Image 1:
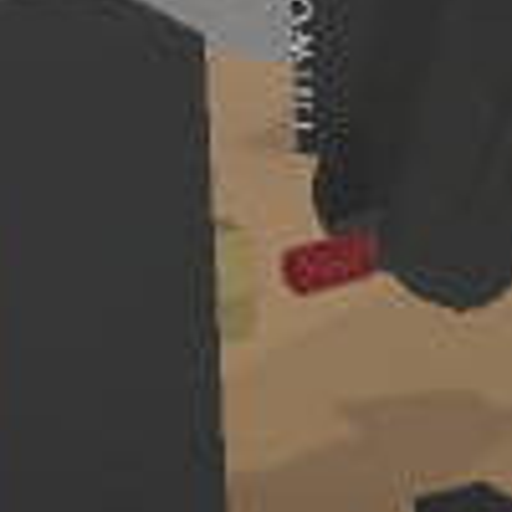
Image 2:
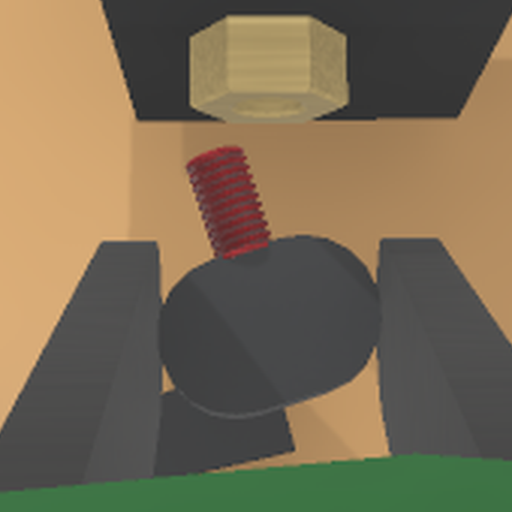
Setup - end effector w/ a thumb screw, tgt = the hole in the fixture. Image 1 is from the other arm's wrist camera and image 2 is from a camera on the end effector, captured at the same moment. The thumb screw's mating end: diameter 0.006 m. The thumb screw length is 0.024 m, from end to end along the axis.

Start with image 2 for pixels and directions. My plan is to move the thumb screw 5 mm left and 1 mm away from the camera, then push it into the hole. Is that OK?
No. That move goes the wrong way. Swing the thumb screw's tail end 17° left and 4° away from the camera, pivoting on its tip. Move the thumb screw 5 mm right and 1 mm away from the camera. Then push it straight in.
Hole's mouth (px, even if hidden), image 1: (240, 277)
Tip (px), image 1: (295, 272)
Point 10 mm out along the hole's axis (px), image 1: (321, 268)
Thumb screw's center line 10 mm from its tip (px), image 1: (364, 253)
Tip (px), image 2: (213, 157)
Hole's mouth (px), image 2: (268, 108)
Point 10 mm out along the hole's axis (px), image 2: (270, 209)
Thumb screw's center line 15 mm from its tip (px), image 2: (262, 305)
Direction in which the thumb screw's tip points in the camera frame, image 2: [-0.31, -0.92, 0.26]
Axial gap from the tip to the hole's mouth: 5 mm
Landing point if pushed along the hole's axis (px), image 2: (213, 105)
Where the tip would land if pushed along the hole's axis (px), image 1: (253, 277)

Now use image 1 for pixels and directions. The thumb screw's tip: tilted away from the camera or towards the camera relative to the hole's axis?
Towards

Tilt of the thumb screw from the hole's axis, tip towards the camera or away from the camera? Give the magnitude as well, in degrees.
16° towards
